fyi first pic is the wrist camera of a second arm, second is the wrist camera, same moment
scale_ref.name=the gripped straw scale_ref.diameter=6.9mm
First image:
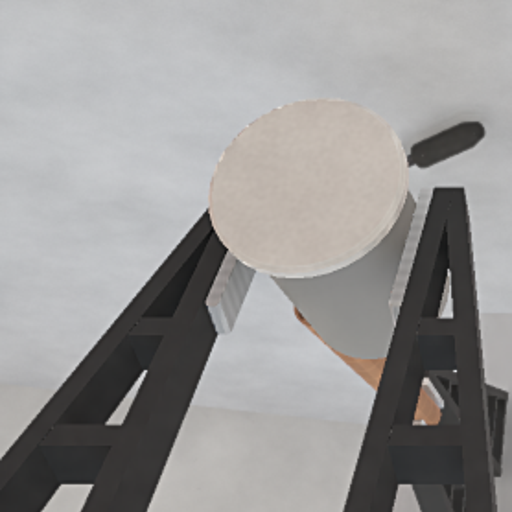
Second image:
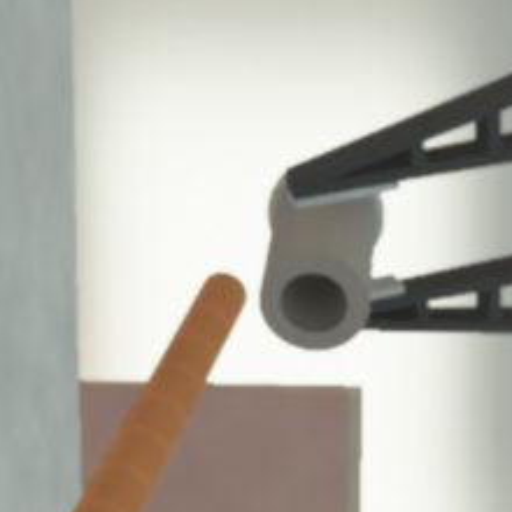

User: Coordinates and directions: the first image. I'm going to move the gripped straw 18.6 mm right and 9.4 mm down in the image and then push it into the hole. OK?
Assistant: No. Tilt the gripped straw's back end 3.3 degrees right and 6.7 degrees down in the image, pivoting on its tip. Then make that move, and guide it straight in.
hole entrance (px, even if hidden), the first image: (379, 291)
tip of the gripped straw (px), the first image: (315, 304)
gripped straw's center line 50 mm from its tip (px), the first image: (378, 367)
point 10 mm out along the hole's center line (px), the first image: (396, 317)
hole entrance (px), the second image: (313, 303)
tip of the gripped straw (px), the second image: (224, 293)
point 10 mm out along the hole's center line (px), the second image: (309, 334)
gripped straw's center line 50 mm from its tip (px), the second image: (126, 477)
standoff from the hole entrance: 29.8 mm
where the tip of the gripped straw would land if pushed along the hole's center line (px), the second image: (245, 200)
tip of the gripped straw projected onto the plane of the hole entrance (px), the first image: (254, 226)

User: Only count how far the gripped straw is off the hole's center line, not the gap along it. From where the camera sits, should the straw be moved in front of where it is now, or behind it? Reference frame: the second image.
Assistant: behind

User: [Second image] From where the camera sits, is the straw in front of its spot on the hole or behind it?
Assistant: in front
